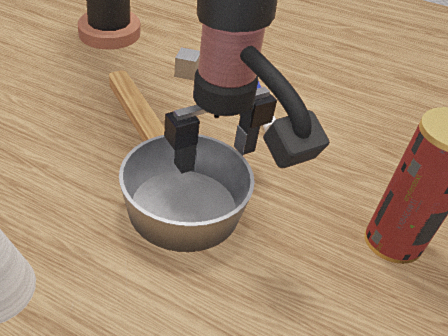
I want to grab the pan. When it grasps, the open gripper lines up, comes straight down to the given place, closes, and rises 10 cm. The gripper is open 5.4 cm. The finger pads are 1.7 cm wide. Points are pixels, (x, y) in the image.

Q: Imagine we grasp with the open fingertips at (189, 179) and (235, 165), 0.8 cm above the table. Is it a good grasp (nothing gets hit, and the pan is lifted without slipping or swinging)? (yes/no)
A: no
